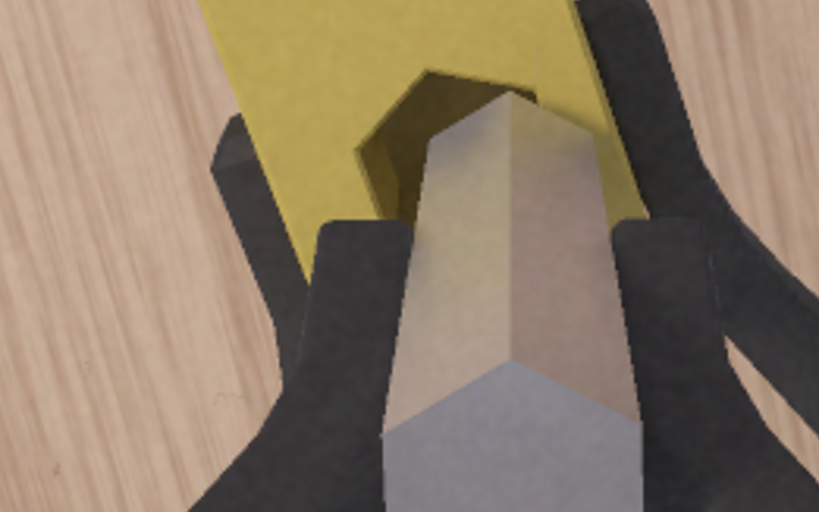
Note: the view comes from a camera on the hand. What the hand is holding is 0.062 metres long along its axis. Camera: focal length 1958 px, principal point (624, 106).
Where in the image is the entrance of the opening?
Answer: (464, 170)

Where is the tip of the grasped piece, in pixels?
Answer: (513, 181)

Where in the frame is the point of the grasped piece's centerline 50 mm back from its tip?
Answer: (514, 409)

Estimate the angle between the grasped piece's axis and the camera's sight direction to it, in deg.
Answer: 16 degrees

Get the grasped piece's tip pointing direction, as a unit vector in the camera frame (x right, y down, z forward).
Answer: [-0.06, -0.23, 0.97]

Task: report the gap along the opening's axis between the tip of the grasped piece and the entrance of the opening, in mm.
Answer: 3.3 mm

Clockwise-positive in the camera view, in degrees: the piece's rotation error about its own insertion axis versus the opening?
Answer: 17°

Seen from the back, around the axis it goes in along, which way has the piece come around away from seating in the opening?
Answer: Clockwise
